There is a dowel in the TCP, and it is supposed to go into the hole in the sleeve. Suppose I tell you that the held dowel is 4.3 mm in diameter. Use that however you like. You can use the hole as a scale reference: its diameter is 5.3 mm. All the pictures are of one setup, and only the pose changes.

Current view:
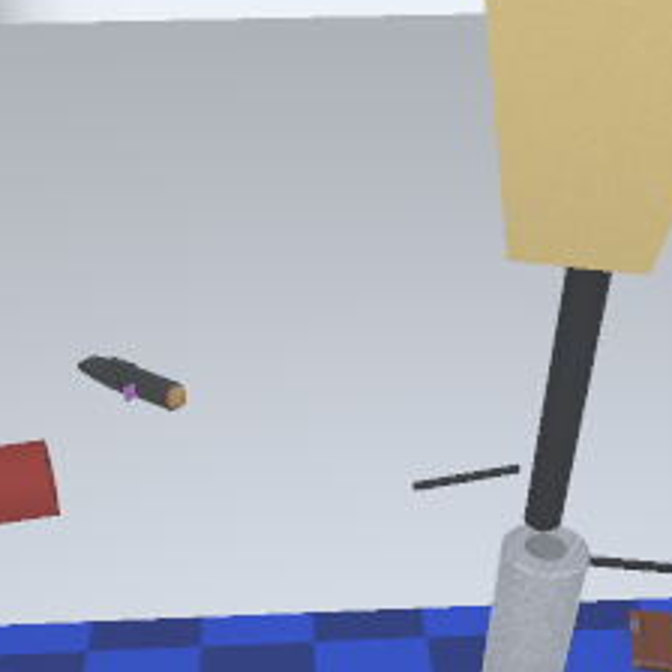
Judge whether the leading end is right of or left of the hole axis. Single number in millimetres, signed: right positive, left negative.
-1
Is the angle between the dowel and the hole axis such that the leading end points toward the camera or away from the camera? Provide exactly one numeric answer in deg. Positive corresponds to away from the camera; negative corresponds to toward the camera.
0

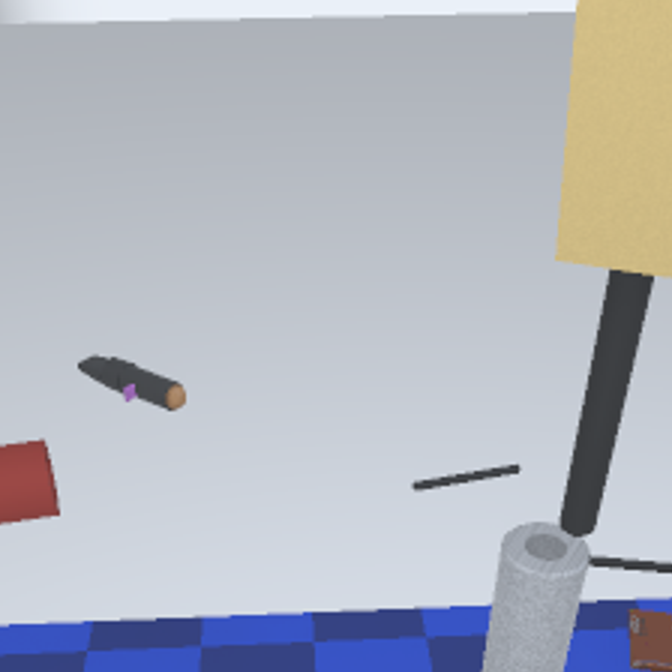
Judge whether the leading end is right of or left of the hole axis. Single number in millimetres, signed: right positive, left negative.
+3
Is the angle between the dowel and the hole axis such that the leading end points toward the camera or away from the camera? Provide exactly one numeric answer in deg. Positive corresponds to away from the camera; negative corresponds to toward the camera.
0
